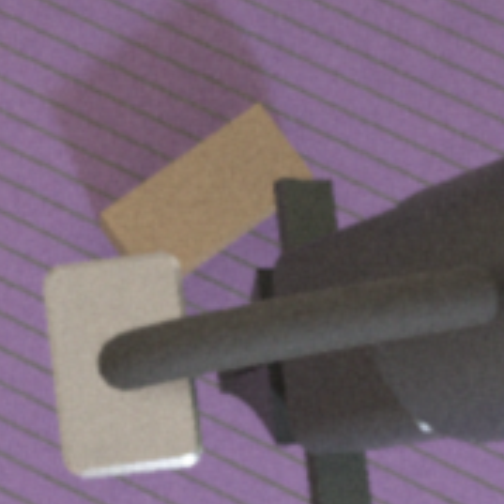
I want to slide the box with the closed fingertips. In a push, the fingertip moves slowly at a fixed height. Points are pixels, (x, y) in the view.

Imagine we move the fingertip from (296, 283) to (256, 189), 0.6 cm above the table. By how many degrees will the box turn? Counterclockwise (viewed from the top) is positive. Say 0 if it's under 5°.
22
